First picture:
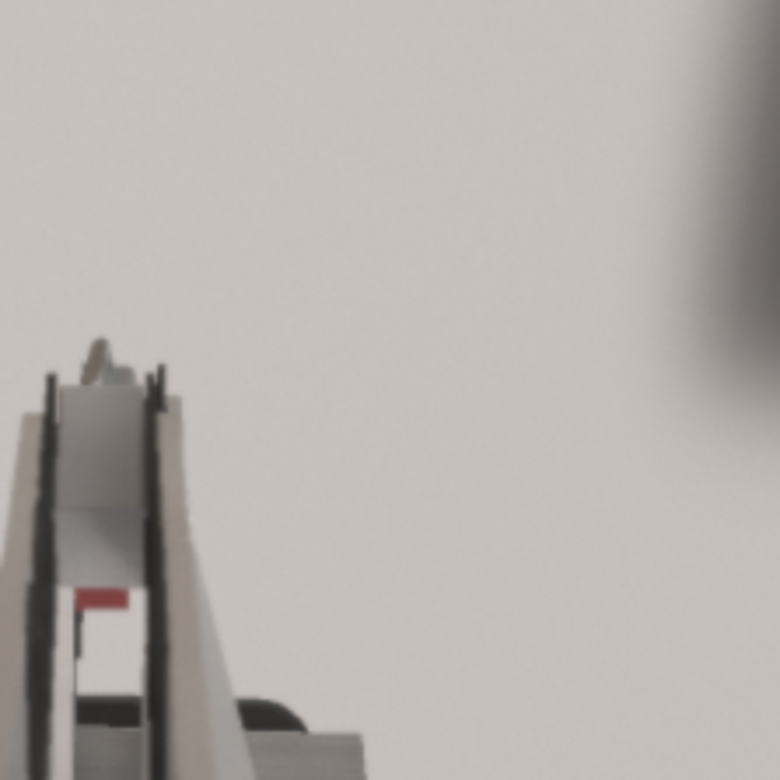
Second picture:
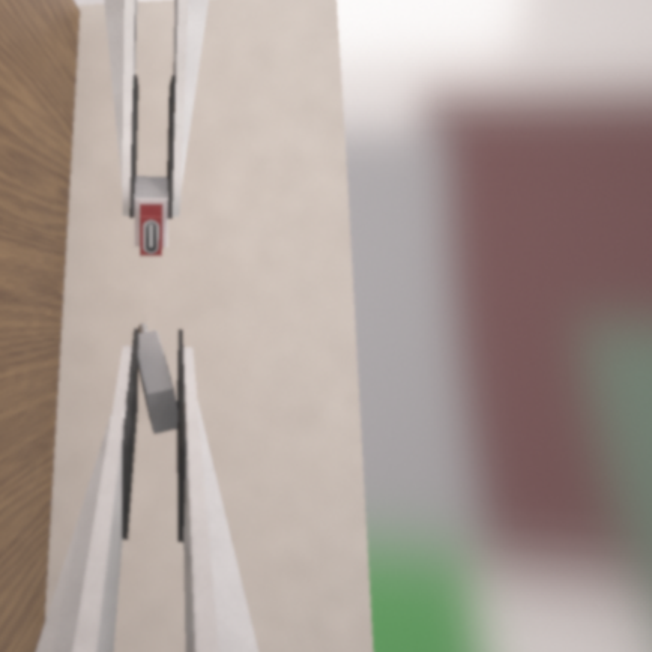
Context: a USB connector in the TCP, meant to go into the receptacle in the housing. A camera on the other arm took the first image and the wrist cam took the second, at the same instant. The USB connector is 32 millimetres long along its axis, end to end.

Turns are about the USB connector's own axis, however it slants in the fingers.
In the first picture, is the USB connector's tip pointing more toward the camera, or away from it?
toward
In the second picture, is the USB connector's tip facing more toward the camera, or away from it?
away
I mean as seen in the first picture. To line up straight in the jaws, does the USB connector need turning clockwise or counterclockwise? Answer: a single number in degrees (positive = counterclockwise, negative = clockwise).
9
